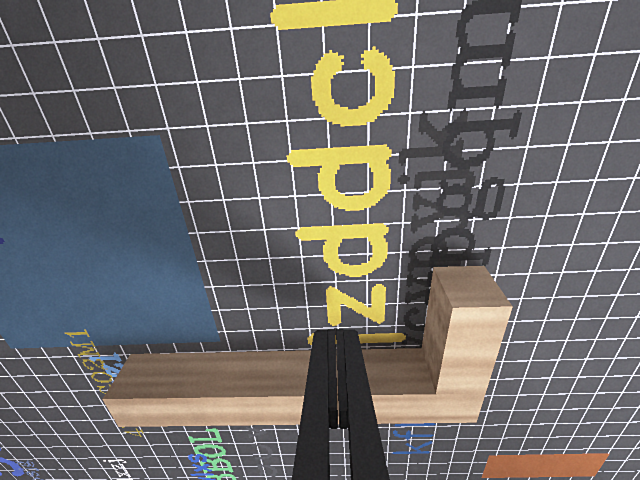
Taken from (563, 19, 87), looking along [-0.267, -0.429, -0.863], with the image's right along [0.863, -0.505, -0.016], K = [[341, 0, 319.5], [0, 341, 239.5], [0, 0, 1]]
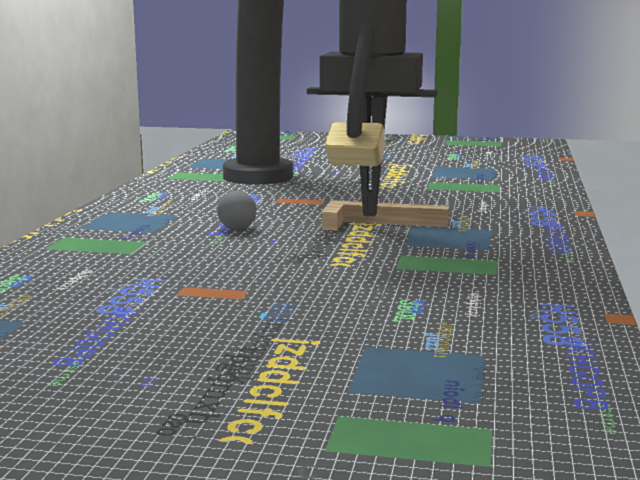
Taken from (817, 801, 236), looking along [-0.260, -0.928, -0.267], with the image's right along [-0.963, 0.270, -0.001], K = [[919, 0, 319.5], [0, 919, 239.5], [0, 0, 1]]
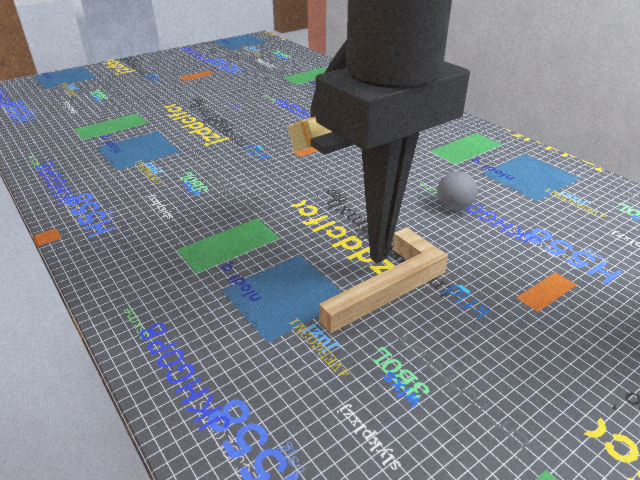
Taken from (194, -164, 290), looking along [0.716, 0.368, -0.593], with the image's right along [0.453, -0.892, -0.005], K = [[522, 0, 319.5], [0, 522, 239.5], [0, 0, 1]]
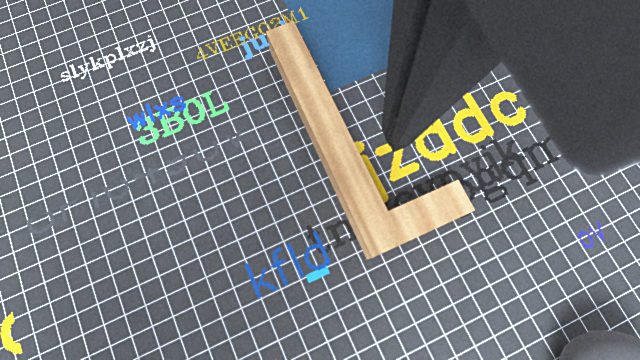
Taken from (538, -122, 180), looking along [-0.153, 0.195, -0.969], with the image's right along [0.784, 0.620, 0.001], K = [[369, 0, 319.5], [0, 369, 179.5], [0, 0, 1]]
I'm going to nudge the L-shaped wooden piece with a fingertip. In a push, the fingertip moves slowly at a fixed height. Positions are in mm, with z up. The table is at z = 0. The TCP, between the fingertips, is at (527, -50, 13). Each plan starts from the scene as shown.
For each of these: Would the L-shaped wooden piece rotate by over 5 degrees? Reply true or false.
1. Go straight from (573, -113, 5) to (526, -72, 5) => false
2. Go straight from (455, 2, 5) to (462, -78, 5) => true
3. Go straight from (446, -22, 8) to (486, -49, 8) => false
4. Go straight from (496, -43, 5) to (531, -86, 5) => false
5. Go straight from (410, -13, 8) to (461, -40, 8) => false
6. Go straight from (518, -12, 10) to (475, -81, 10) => true
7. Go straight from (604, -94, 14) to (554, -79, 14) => false
